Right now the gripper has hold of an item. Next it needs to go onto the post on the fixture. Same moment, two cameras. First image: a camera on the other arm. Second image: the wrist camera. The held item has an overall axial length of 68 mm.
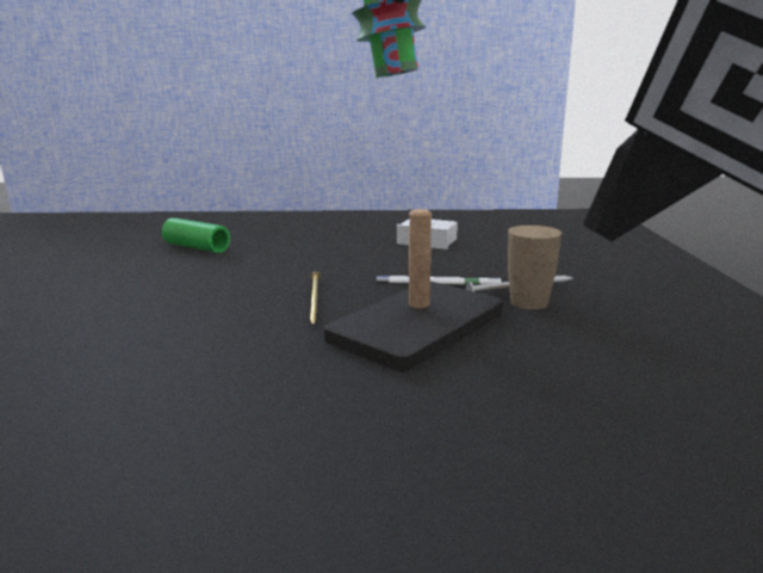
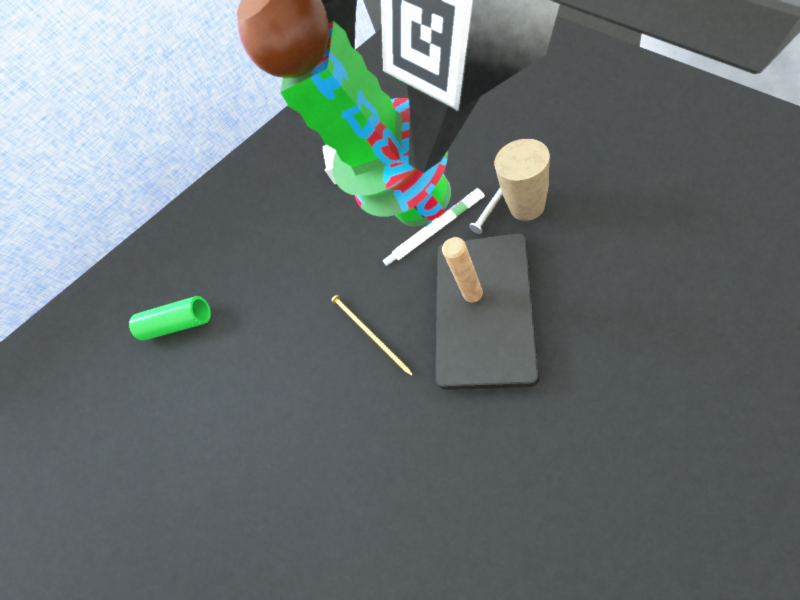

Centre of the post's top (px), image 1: (420, 210)
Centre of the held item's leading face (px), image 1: (397, 73)
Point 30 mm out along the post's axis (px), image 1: (421, 148)
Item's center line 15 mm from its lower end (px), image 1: (391, 35)
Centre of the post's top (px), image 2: (453, 246)
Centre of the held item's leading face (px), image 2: (422, 199)
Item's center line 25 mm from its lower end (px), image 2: (380, 148)
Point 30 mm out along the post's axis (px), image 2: (436, 206)
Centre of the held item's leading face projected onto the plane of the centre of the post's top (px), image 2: (464, 291)
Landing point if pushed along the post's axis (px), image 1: (397, 221)

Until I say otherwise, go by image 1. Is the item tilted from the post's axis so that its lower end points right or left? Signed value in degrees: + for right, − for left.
10

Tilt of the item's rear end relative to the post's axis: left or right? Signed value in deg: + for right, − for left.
-10

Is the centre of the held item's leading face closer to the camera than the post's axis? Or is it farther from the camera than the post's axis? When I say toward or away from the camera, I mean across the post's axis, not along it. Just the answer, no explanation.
Closer

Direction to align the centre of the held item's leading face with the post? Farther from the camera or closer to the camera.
Farther

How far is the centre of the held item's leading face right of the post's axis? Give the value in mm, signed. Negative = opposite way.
-10.8
